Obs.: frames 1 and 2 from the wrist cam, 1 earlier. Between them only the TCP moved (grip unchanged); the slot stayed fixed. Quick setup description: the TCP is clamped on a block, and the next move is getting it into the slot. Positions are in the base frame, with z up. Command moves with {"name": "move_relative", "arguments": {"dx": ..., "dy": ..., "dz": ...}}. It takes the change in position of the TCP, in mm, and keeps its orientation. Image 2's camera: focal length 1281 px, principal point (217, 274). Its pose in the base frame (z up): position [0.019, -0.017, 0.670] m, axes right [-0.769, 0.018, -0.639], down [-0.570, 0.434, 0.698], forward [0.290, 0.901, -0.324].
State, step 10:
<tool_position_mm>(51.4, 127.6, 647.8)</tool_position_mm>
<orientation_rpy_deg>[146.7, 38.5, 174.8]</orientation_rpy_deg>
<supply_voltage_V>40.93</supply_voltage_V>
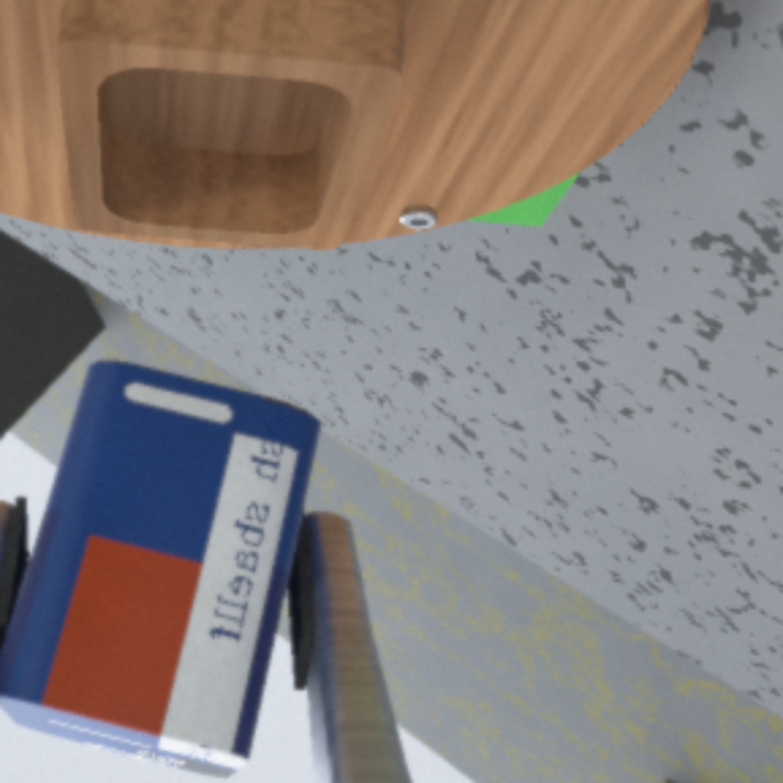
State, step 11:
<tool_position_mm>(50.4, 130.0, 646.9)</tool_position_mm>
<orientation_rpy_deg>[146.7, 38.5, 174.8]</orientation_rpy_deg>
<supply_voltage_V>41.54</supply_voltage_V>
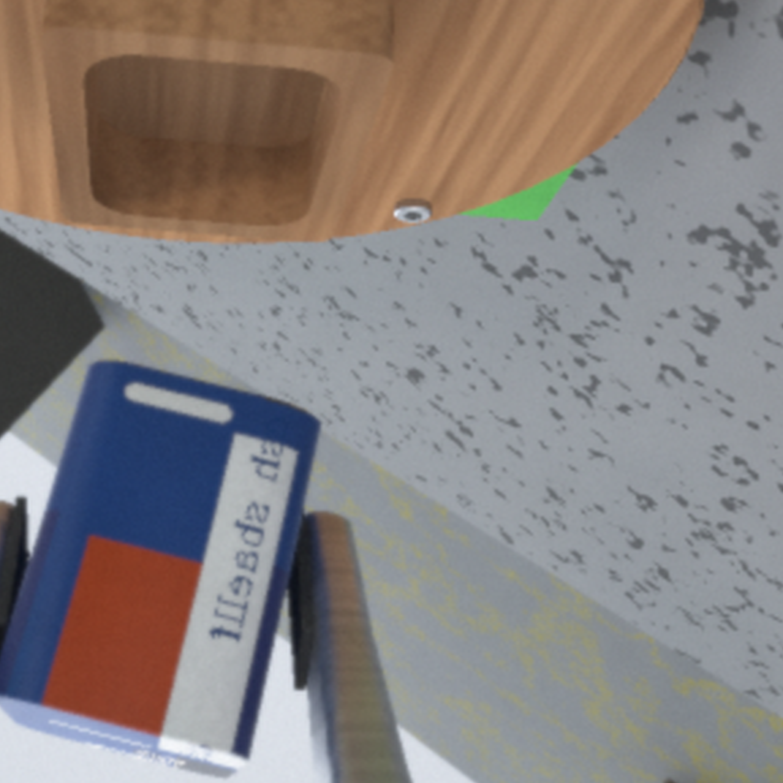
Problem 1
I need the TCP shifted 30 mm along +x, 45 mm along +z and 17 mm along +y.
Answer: {"name": "move_relative", "arguments": {"dx": 30.0, "dy": 17.0, "dz": 45.0}}
